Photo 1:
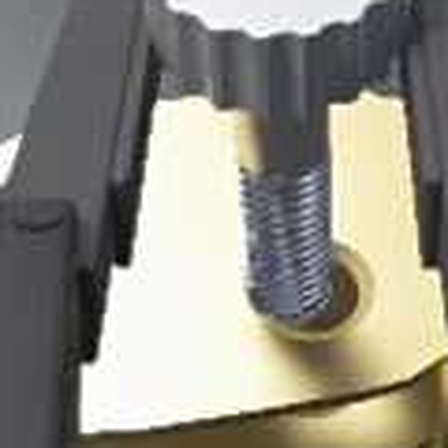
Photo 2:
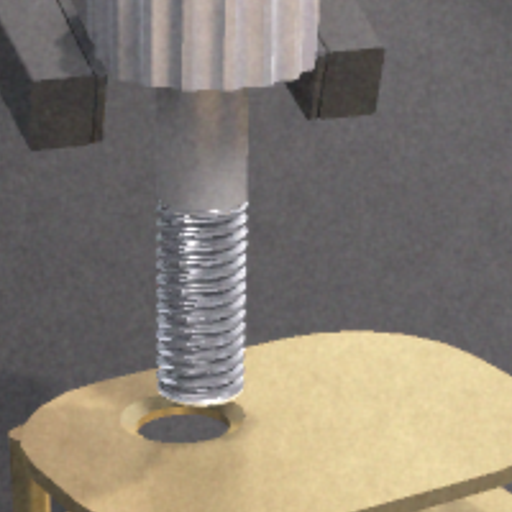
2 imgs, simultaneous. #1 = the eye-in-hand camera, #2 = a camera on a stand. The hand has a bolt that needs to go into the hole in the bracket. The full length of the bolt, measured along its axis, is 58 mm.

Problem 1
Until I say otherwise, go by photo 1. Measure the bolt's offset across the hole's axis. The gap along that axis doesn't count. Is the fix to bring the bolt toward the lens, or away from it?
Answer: Away from the lens, 2.1 mm.

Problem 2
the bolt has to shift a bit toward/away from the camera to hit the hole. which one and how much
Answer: away, 2.1 mm

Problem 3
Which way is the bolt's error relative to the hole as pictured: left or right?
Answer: Left

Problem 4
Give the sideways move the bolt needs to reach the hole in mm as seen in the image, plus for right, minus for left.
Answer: +3.2 mm

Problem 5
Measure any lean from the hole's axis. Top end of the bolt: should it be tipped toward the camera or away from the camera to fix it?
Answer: toward

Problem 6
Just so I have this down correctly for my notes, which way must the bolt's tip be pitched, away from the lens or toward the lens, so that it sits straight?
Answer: Away
